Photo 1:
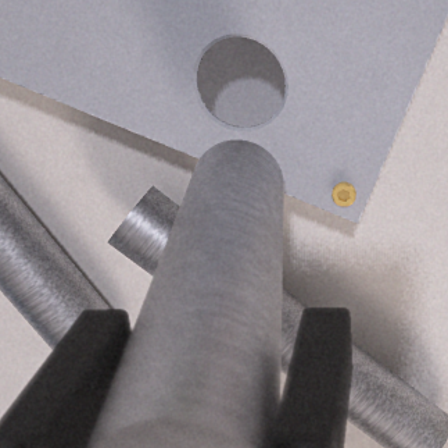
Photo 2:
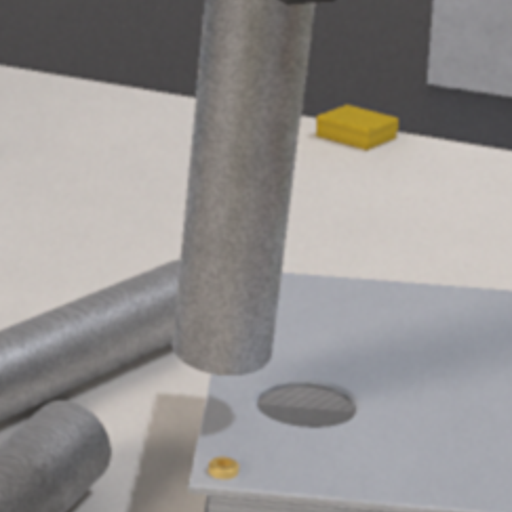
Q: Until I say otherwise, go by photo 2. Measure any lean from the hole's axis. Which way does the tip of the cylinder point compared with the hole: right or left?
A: Left
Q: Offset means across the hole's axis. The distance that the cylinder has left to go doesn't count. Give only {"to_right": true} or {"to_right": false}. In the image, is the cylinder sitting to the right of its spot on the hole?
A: {"to_right": false}
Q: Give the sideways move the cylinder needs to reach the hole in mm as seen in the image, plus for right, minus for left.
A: +16.2 mm
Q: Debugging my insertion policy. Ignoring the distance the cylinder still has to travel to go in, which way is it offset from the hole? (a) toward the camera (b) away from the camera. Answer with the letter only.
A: a
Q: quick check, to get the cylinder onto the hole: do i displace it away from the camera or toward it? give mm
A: away from the camera, 7.1 mm
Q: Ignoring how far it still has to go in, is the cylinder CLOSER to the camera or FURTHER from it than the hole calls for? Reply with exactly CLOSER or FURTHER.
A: CLOSER
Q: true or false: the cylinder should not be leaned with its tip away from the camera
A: true
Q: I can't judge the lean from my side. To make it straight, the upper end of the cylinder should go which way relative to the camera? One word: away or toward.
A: away
